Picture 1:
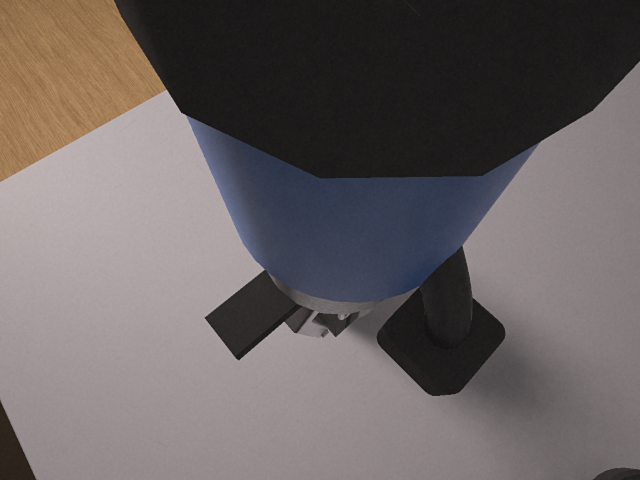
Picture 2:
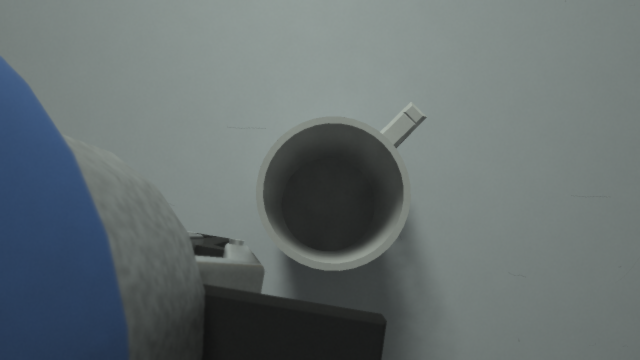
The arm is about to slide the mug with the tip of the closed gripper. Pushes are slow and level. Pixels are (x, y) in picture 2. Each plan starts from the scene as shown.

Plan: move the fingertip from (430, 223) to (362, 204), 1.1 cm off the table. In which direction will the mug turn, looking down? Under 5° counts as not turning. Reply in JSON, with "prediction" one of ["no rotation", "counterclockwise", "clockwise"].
{"prediction": "no rotation"}

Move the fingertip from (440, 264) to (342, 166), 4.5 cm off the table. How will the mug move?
It slides, and turns counterclockwise by about 35° (seen from above).

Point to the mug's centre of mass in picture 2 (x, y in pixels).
(337, 193)
